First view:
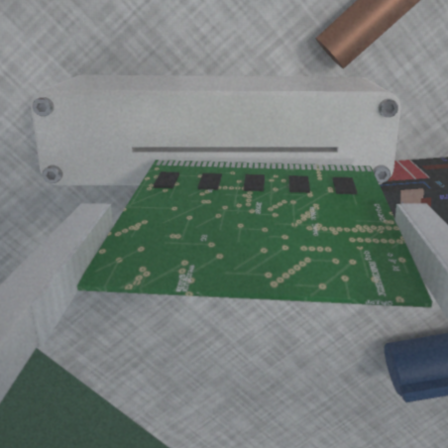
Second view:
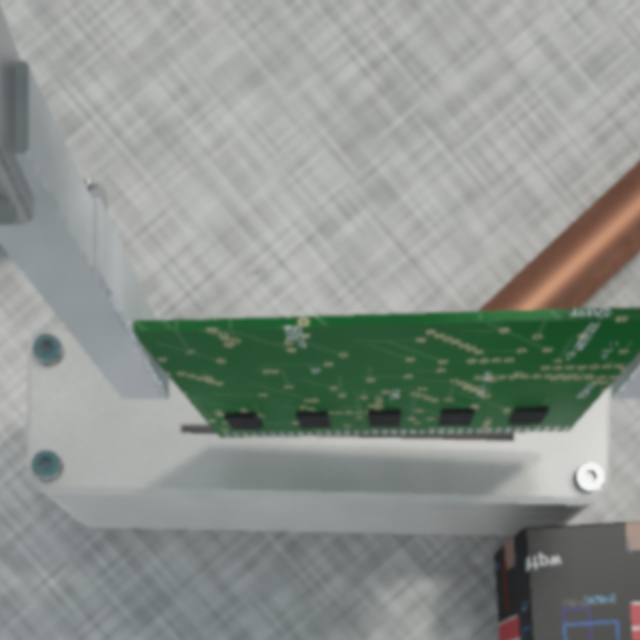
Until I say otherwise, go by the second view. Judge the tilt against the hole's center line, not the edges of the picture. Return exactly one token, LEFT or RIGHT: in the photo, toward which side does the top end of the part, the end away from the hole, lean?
LEFT
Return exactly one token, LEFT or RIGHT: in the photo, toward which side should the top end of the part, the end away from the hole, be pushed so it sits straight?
RIGHT
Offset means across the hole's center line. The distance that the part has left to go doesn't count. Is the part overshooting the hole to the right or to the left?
right
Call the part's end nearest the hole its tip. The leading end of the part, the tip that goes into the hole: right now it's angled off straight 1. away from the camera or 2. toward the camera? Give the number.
1
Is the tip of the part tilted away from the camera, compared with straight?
Yes
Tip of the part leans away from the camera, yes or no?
Yes
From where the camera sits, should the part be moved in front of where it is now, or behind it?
behind
